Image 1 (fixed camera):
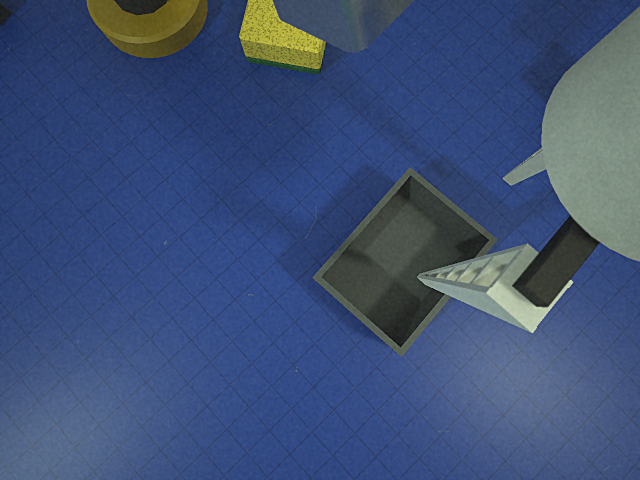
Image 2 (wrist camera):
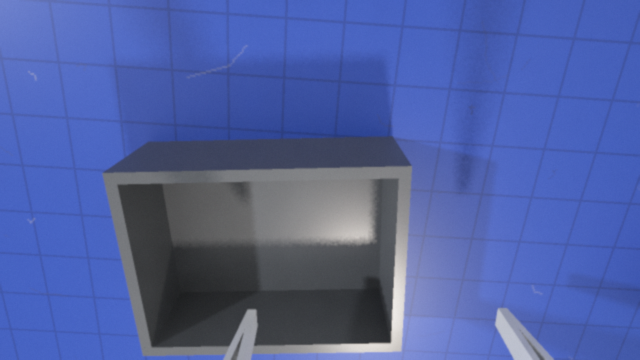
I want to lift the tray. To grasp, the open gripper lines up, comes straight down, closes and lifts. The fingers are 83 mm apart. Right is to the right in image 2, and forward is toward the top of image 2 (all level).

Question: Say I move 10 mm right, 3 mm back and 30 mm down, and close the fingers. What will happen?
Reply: It's held firmly, and lifts cleanly.
